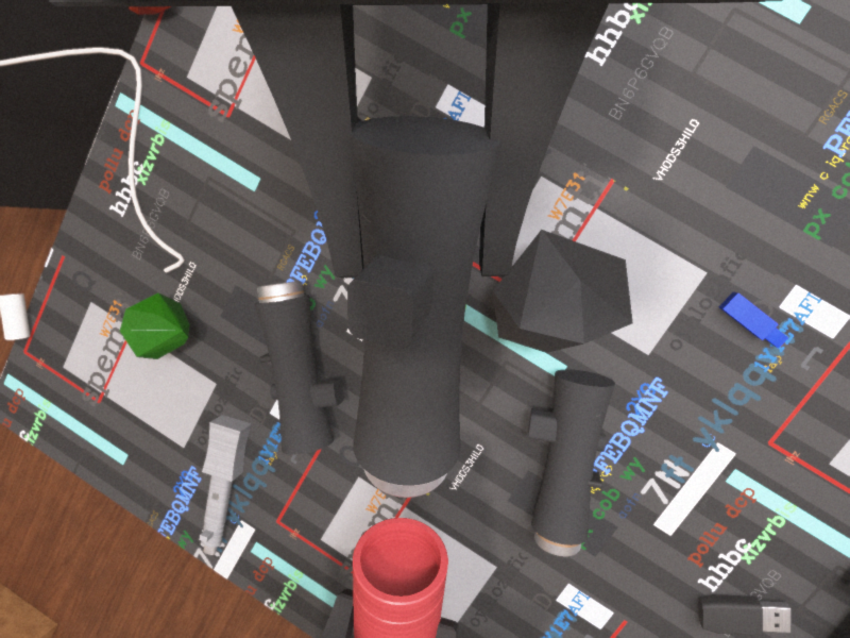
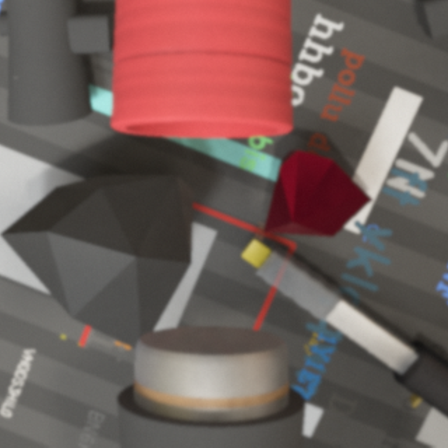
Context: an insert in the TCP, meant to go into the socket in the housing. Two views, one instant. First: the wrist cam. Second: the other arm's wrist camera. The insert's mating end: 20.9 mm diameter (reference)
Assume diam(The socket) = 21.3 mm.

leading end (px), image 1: [405, 464]
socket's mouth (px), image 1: [400, 557]
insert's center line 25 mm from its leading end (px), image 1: [410, 385]
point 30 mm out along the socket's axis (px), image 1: [405, 480]
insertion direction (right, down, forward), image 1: [-0.06, 0.84, 0.54]
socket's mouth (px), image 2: [201, 130]
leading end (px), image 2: [211, 339]
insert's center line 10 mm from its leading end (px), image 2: [211, 418]
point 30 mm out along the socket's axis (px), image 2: [198, 362]
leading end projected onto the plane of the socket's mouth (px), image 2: [213, 134]
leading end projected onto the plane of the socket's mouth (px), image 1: [401, 536]

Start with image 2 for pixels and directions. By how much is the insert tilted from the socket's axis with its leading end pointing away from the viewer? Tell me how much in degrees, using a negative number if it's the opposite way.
-1

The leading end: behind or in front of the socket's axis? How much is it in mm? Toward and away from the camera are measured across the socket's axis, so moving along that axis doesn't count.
6.1 mm behind

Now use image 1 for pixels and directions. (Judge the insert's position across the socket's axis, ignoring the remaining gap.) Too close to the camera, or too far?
Too far.

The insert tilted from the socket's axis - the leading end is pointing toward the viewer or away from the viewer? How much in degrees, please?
1 degree toward
